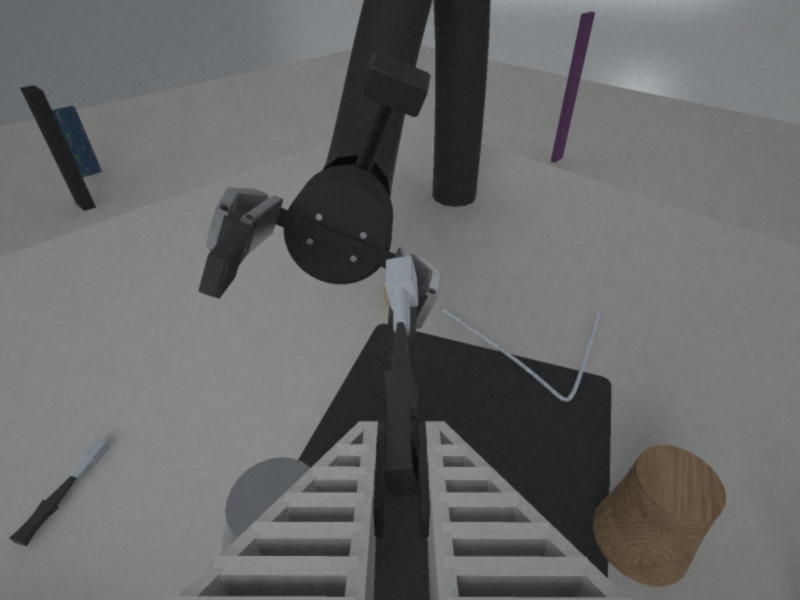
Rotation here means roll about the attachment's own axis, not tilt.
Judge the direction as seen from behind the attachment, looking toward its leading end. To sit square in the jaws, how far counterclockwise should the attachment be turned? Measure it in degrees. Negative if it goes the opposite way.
-12.0
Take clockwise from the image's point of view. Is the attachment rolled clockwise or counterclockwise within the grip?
Counterclockwise
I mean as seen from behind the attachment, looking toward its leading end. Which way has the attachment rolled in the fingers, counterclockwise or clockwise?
Counterclockwise
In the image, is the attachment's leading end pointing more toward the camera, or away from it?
Away
